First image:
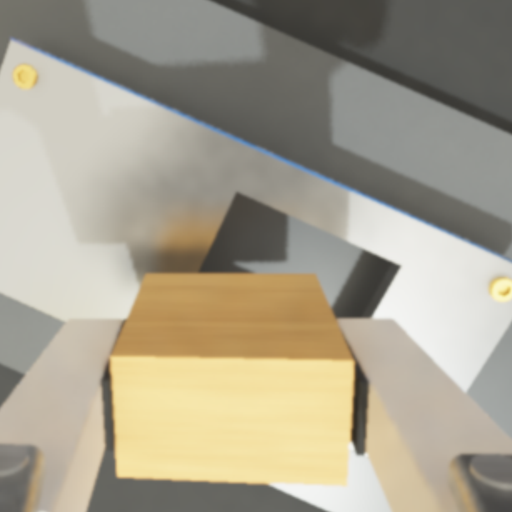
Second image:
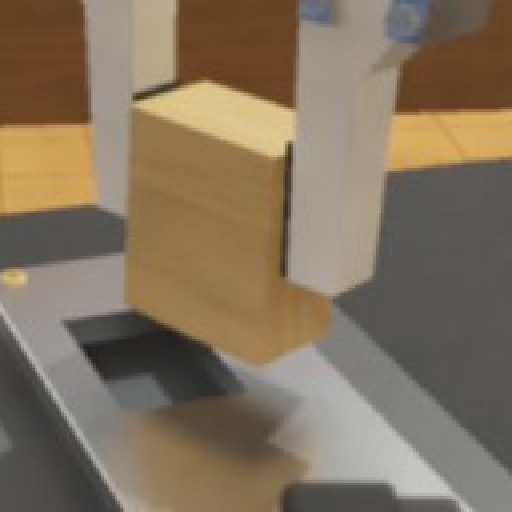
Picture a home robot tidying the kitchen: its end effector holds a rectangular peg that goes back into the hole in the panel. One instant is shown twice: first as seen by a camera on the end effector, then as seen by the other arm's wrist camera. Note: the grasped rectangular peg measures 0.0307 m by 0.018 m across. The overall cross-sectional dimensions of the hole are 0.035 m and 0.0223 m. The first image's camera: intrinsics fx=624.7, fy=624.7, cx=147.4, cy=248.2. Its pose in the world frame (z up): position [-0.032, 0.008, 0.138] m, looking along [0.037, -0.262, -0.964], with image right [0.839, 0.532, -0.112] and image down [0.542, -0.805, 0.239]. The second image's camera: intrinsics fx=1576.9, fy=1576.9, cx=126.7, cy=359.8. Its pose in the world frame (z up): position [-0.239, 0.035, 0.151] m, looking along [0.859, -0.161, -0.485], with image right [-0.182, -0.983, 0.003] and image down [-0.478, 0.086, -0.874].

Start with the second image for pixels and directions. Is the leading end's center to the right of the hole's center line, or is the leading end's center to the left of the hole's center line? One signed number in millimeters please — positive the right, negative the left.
12.7
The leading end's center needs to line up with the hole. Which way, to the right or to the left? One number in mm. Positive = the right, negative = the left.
-12.7
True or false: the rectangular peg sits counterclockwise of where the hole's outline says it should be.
True.
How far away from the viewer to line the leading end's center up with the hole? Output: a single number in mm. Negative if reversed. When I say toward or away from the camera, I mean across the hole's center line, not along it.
4.9
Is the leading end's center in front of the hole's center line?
Yes
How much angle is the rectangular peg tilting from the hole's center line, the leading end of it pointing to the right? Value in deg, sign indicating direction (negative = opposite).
-1
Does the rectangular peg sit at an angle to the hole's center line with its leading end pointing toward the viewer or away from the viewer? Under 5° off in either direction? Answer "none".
none
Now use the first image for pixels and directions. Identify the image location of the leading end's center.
(229, 319)
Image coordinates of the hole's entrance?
(293, 278)
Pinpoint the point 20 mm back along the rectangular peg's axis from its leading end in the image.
(229, 367)
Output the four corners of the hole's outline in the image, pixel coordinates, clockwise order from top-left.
(236, 191), (402, 265), (347, 362), (189, 291)
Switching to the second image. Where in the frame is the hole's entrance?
(151, 354)
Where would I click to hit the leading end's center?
(224, 319)
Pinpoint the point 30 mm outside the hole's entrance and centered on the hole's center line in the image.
(152, 197)
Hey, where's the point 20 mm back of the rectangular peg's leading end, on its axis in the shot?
(232, 210)
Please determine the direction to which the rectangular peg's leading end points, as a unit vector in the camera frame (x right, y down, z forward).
[-0.03, 0.88, 0.48]
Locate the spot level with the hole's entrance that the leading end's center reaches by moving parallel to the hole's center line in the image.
(223, 370)
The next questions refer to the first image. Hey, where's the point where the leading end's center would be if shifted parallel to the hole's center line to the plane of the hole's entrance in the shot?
(228, 302)
